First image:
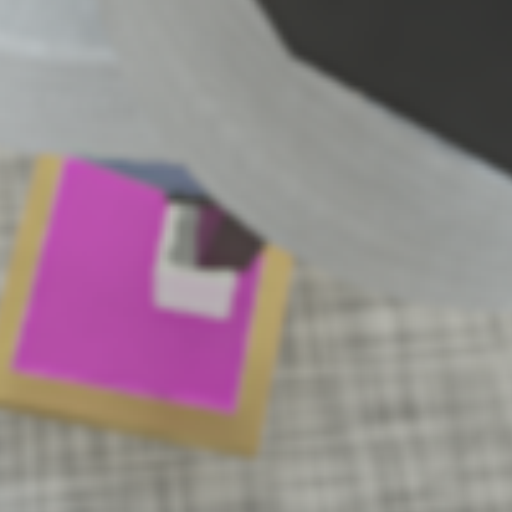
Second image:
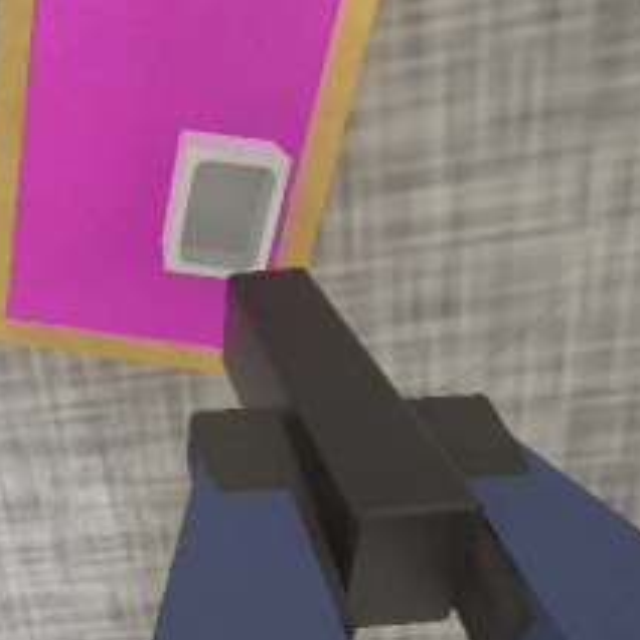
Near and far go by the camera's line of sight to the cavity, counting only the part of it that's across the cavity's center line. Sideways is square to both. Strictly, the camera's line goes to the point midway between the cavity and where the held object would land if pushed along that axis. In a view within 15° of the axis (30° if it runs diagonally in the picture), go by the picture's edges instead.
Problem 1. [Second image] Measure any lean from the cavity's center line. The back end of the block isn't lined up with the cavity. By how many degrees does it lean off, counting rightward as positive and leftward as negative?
+4°
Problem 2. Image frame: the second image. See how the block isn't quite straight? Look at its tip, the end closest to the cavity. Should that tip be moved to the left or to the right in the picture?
Right
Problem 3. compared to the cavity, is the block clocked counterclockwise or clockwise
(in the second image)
counterclockwise
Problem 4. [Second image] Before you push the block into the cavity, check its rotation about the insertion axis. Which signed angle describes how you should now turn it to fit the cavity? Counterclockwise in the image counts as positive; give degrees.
-10°
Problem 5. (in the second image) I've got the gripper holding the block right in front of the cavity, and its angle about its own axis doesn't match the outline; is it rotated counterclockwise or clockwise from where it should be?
It's rotated 10° counterclockwise from where it should be.
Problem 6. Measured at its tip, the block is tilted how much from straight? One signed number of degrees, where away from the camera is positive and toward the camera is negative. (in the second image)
-10°
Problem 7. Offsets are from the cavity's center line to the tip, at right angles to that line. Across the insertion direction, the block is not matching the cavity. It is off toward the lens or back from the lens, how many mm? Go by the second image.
Back from the lens, 9.5 mm.
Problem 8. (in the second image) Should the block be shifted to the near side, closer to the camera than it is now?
Yes
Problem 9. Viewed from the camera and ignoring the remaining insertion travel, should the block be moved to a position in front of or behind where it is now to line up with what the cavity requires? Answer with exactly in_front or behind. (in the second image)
in_front
